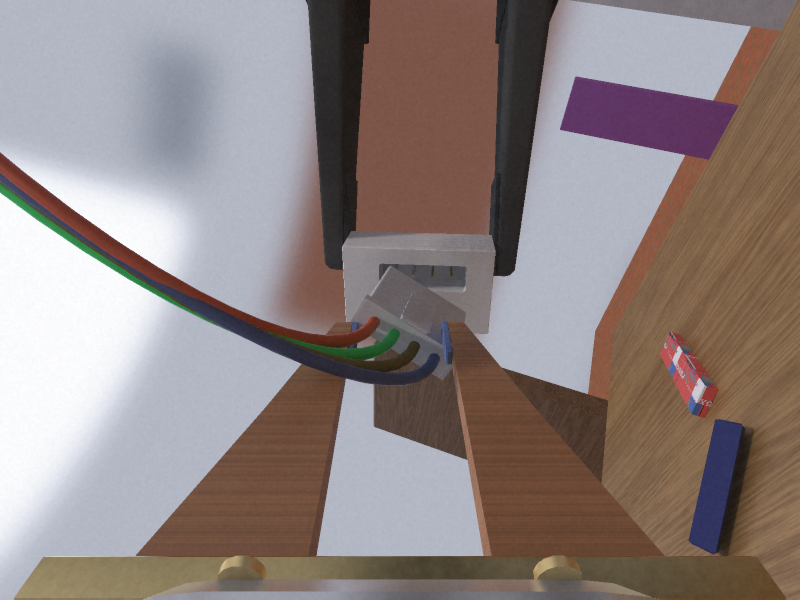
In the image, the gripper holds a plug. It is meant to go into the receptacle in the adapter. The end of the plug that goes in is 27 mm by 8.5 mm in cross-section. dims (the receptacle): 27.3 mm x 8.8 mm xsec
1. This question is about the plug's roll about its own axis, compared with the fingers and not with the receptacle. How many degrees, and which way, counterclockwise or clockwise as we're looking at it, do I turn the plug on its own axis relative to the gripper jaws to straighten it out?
29.5 degrees counterclockwise

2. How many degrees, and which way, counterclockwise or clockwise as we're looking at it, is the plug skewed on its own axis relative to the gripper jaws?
29.5 degrees clockwise

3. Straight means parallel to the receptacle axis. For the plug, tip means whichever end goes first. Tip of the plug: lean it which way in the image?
Left

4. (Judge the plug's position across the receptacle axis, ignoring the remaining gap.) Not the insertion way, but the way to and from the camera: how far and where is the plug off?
3.2 mm too far from the camera

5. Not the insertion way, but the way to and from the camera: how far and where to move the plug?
3.2 mm closer to the camera

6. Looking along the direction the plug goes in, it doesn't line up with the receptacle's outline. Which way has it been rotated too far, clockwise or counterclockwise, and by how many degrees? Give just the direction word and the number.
clockwise 29.5

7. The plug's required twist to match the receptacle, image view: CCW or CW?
CCW
